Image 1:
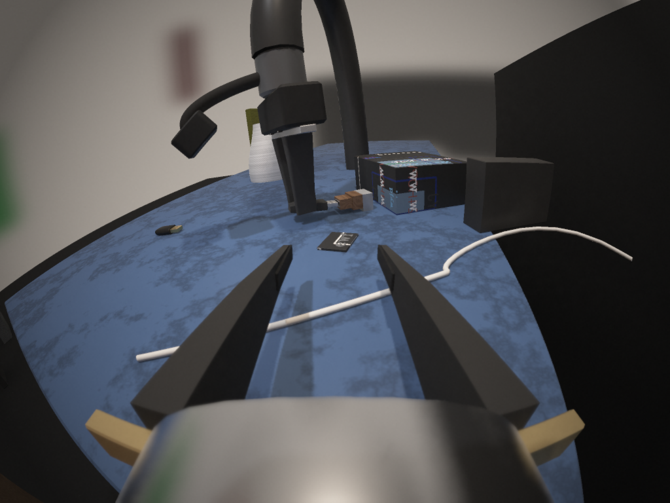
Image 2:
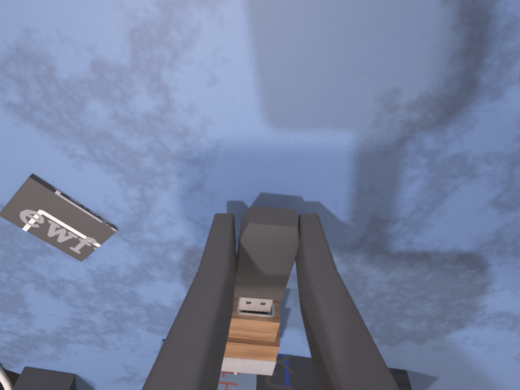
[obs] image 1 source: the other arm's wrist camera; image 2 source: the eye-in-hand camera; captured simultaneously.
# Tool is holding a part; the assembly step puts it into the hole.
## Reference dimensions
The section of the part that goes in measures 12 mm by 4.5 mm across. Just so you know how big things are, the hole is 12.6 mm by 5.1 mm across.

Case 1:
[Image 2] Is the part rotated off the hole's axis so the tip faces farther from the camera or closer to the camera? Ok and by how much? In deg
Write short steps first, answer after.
Tip at (254, 305)
30 mm back along its center line: (264, 258)
If it were straight, that would be at (264, 251)
The difference has a component of 6.4 px closer to the camera
At about 2.29 px/mm, that's 6.4 / 2.29 = 2.8 mm
Its rear end leans asin(2.8 / 30) = 5° that way, so its tip points farther from the camera
Answer: farther, 5°
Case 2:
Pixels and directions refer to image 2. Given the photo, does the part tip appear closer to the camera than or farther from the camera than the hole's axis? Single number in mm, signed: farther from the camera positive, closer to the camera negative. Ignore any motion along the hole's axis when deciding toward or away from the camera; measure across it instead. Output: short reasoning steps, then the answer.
Image 2: tip at (254, 305), hole at (256, 308)
Image 1: tip at (336, 203), hole at (337, 202)
Let g be the gap along the axis, d the offset away from image 2's camera, and s the offset to the right in image 2
s ≈ -0.9 mm
In image 2 it looks 0.8 mm out along the axis: 0.57 g + 0.82 d = 0.8
In image 1 it looks 1.3 mm out along the axis: 0.96 g + 0.12 d + 0.26 s = 1.3
Solving: g = 1.6 mm, d = -0.1 mm
Answer: -0.1
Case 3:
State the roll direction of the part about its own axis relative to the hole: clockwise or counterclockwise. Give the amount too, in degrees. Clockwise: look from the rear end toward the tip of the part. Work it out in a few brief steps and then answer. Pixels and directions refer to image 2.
Across its tip, its midline runs from (238, 304) to (270, 306)
Matched to the hole, that would run from (238, 304) to (269, 307)
So it's rolled about 2° counterclockwise
Answer: counterclockwise, 2°
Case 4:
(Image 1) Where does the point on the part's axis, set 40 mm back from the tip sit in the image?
(298, 206)
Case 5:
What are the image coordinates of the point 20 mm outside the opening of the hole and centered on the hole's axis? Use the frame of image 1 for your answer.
(319, 206)
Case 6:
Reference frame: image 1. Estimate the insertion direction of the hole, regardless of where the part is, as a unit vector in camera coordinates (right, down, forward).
[0.94, -0.22, 0.24]
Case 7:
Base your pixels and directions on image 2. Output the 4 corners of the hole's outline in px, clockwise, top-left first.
(240, 300), (272, 304), (272, 315), (239, 312)
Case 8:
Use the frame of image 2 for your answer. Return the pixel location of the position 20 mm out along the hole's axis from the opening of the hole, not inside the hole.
(262, 274)
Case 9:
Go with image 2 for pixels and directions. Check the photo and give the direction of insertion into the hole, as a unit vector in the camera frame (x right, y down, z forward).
[-0.12, 0.78, 0.62]
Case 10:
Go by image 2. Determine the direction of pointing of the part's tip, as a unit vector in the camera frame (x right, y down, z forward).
[-0.12, 0.72, 0.69]
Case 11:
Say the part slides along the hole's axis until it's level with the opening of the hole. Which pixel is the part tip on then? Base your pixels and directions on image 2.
(253, 308)
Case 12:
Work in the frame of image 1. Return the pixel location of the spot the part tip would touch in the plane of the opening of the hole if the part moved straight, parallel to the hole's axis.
(337, 203)
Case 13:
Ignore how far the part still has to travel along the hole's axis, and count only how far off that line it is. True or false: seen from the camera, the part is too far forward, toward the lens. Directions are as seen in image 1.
True
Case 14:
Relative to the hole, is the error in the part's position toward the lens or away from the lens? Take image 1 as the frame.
Toward the lens
